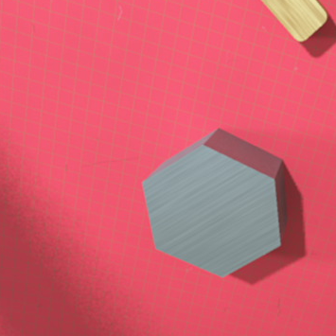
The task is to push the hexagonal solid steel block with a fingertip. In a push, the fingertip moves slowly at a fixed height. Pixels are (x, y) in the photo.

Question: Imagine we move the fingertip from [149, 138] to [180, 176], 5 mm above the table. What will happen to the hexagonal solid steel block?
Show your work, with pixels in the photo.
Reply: In the photo, it goes mostly down.
The center of mass is at [220, 202]. Projected to the push's height, it's at [225, 194].
The push's line passes left of the center of mass.
Pushing down, left of the center of mass, turns it counterclockwise.
Answer: It slides, and turns counterclockwise by about 10° (seen from above).
